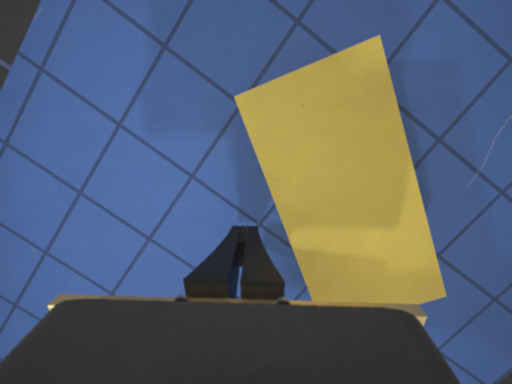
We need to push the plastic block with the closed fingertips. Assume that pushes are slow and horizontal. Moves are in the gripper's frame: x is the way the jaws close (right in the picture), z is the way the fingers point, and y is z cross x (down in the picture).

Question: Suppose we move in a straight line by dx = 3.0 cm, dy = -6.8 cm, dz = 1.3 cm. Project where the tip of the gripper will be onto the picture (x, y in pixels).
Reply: (305, 110)

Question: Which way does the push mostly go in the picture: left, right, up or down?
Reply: up

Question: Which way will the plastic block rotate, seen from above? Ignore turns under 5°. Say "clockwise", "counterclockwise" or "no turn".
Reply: clockwise

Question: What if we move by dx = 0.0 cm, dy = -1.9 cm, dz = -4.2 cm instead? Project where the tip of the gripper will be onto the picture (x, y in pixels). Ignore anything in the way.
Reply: (236, 257)

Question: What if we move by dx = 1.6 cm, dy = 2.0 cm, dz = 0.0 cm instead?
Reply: (272, 265)
